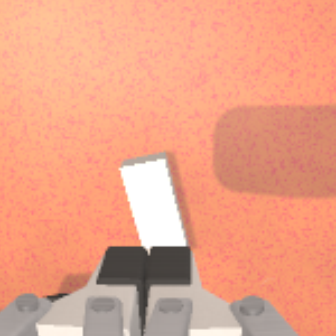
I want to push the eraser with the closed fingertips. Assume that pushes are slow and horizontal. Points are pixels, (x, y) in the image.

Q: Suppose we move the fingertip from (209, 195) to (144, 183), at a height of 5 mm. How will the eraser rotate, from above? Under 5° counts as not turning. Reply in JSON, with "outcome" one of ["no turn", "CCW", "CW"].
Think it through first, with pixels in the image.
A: In the image, it goes mostly left.
The center of mass is at (156, 209).
The push's line passes above the center of mass.
Pushing left, above the center of mass, turns it counterclockwise.
Answer: {"outcome": "CCW"}
